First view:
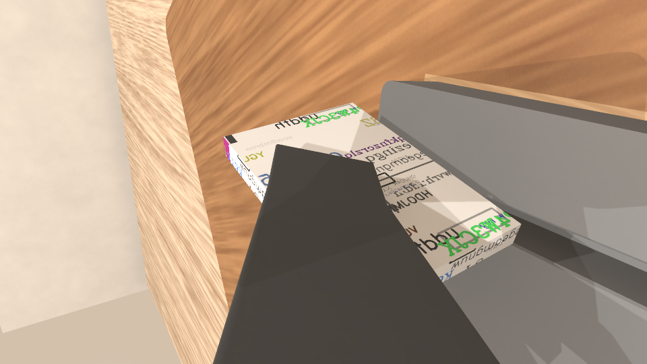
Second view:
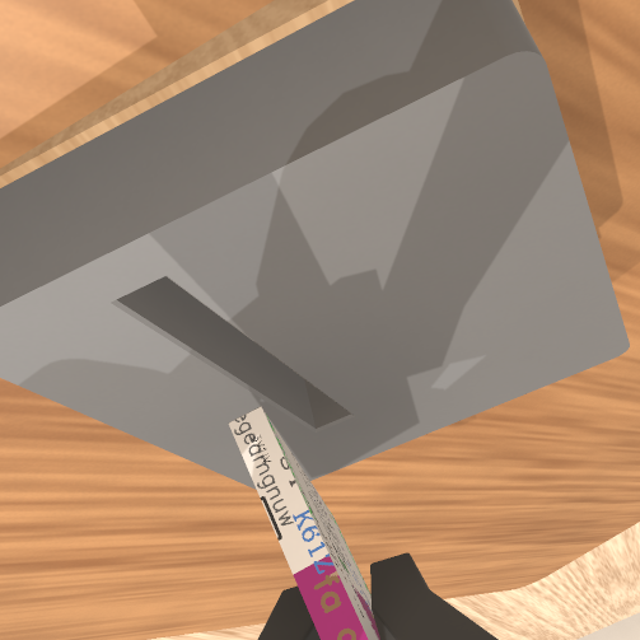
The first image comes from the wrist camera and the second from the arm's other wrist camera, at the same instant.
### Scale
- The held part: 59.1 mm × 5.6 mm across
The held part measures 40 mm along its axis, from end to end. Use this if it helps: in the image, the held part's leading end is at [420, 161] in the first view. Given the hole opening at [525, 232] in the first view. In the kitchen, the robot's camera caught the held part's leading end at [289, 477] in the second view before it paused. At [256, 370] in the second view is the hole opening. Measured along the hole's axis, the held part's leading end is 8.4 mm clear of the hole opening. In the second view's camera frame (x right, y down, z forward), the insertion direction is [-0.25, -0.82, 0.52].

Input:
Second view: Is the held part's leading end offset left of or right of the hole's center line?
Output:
right

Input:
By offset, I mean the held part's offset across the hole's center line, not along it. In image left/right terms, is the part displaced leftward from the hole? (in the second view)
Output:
No

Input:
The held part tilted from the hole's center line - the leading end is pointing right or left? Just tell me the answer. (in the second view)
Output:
left

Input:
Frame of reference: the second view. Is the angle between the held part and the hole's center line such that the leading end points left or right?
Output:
left

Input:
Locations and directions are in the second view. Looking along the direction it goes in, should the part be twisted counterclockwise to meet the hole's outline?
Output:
Yes.

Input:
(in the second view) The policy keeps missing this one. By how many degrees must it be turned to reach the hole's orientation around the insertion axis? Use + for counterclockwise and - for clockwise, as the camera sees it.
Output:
14.1°

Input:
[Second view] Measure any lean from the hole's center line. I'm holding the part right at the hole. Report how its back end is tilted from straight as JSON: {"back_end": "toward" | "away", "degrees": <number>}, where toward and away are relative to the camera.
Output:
{"back_end": "toward", "degrees": 3.4}

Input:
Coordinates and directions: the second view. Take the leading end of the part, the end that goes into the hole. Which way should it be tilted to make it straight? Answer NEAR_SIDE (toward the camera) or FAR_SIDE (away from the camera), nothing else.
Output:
NEAR_SIDE

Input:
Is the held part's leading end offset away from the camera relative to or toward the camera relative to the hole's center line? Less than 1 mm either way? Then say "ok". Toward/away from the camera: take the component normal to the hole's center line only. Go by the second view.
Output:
away
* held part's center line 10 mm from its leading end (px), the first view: [389, 172]
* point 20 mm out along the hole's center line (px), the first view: [467, 250]
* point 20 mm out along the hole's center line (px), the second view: [280, 487]
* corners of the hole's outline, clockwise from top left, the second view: [115, 302], [165, 278], [351, 416], [316, 431]
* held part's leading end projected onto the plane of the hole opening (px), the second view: [280, 435]
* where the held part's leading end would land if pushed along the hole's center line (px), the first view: [442, 158]

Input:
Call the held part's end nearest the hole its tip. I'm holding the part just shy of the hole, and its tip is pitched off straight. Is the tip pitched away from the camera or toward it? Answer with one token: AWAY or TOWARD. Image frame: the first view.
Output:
TOWARD

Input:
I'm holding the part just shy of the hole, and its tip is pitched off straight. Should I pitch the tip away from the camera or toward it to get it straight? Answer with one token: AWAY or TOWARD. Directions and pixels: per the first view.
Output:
AWAY
